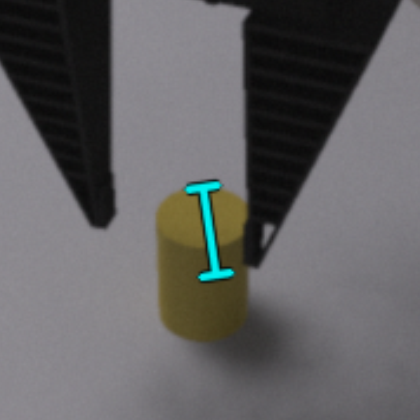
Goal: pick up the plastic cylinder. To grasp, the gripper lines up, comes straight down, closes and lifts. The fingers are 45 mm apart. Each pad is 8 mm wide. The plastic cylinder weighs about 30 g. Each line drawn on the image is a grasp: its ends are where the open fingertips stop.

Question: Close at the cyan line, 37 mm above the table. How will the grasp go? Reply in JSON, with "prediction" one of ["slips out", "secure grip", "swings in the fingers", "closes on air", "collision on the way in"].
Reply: {"prediction": "secure grip"}
